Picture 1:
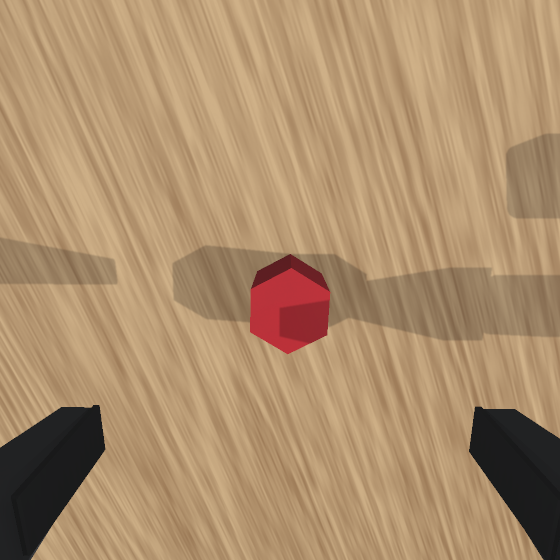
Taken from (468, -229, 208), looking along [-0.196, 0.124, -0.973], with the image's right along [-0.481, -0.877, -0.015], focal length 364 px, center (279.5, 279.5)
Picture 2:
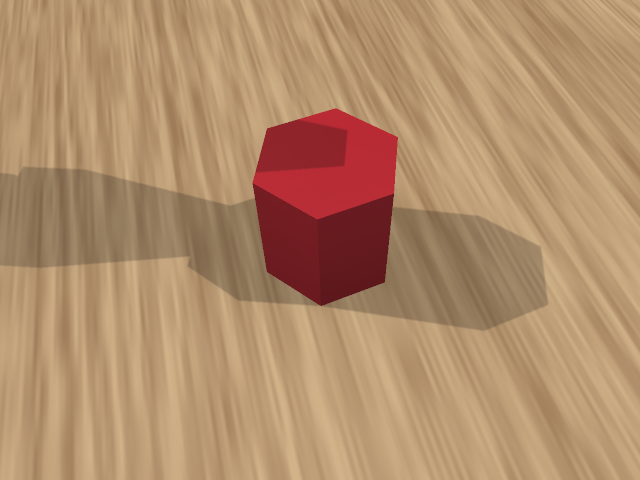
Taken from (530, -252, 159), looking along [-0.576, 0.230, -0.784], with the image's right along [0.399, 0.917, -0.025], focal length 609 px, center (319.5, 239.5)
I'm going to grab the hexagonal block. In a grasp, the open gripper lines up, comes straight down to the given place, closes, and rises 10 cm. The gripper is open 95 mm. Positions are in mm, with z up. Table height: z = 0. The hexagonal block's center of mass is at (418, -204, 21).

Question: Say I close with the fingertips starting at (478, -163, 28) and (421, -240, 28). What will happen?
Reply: A finger catches its edge, and pushes it aside.
